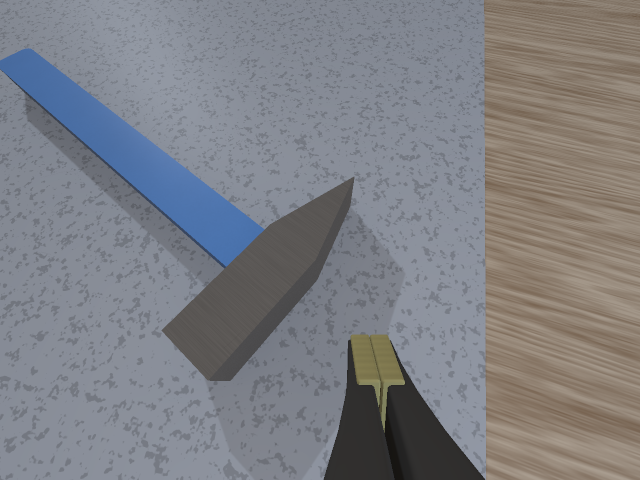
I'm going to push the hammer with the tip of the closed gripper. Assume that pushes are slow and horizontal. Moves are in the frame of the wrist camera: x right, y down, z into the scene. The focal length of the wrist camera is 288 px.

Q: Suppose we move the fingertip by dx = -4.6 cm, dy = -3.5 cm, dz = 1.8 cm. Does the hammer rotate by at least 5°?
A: No.

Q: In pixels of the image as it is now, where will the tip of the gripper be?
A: [247, 256]
